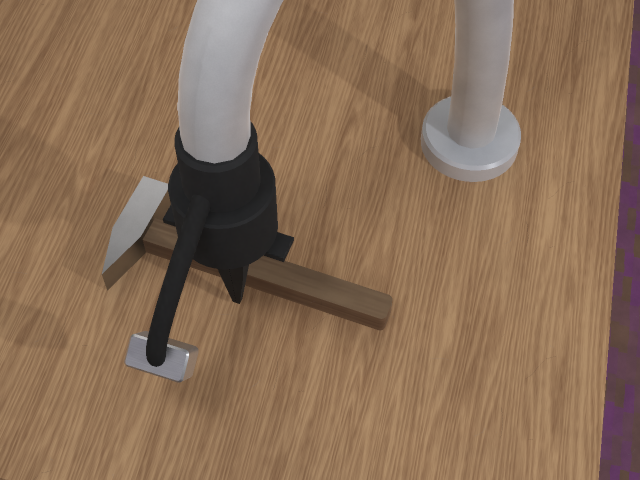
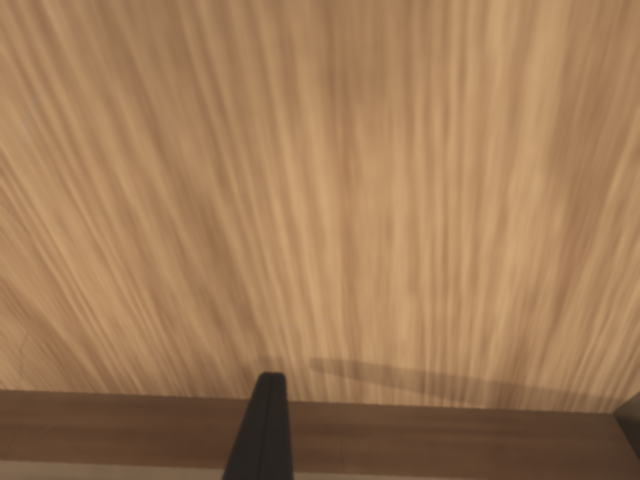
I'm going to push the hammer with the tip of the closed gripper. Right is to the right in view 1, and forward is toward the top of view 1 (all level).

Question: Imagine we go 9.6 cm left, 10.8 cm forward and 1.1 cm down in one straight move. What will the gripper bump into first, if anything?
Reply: The hammer
